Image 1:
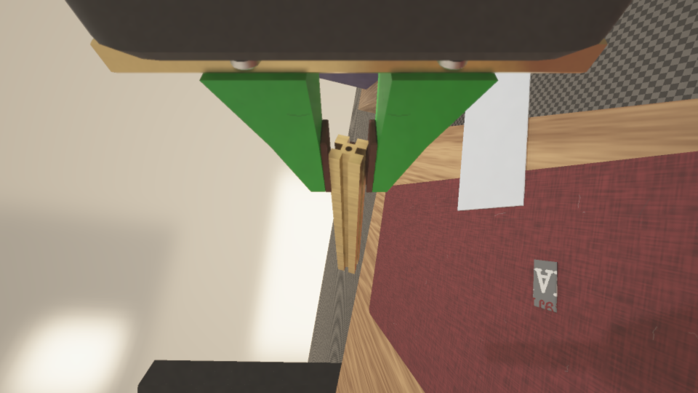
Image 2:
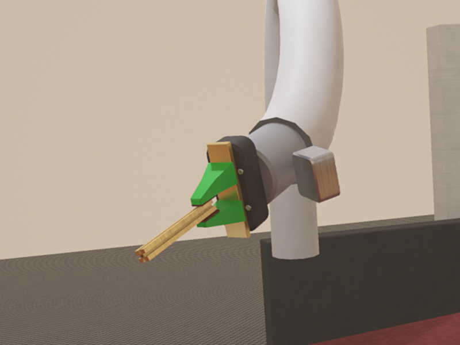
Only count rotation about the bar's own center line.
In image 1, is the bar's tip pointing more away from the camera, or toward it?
away
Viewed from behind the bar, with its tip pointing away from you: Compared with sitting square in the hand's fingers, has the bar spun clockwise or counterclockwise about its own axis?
clockwise
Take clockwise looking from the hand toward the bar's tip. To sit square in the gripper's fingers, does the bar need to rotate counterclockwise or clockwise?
counterclockwise
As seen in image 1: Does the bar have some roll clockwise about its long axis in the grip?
yes
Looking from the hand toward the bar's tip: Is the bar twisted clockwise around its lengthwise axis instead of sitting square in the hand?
yes
